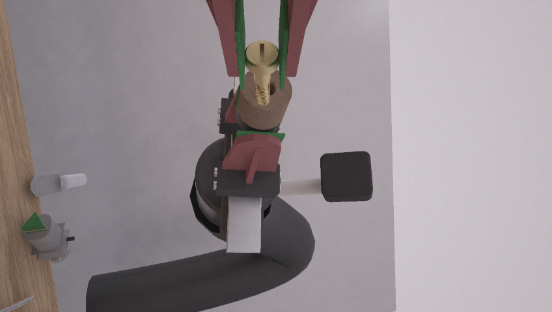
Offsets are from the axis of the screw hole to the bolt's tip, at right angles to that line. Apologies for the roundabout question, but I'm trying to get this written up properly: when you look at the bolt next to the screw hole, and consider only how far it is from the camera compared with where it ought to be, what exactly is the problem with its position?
It's too close to the camera
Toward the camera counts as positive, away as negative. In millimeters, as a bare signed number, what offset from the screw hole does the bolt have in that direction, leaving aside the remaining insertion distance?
11.8
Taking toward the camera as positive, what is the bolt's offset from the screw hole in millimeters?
11.8 mm
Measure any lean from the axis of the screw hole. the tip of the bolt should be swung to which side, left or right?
left
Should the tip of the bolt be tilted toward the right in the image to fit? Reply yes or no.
no
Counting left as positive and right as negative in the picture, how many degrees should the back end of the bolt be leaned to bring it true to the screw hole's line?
-8.7°
